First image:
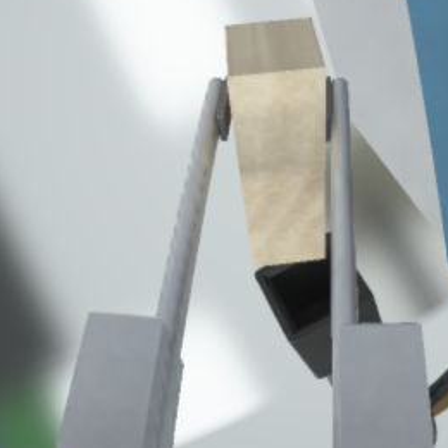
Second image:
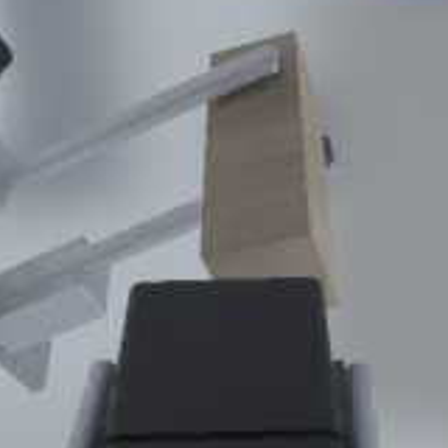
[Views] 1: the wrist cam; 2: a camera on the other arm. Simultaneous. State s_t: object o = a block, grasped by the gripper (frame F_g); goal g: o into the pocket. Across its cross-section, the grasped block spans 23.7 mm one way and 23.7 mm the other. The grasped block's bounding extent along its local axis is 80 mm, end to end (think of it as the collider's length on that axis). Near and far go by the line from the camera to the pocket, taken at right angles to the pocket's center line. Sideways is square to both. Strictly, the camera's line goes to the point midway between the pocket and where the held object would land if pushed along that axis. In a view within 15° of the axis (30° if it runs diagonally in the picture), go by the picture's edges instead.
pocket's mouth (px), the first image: (311, 285)
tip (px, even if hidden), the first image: (284, 235)
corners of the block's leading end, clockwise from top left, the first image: (249, 214), (312, 206), (322, 258), (254, 266)
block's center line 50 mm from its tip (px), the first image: (277, 130)
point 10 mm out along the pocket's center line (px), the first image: (305, 273)
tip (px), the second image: (271, 283)
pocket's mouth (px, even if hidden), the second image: (229, 355)
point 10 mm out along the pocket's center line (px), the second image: (229, 325)
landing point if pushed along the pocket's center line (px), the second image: (275, 355)
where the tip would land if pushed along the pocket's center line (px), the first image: (301, 267)

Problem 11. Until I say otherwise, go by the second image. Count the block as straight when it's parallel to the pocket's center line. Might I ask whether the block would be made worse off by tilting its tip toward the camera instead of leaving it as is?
No

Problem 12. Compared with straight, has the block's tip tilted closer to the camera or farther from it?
Farther from the camera.

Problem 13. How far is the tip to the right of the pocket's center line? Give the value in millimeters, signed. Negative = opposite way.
9

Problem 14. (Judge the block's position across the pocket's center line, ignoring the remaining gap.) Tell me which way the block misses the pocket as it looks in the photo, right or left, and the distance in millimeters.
Right, 9 millimeters

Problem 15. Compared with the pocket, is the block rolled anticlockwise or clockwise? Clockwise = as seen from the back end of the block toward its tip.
clockwise

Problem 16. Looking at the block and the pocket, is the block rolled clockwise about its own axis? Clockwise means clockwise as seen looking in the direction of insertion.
yes

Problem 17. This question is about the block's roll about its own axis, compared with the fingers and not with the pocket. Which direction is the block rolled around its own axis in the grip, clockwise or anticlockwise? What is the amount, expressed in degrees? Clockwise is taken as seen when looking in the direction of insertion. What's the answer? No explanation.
anticlockwise, 9.7°
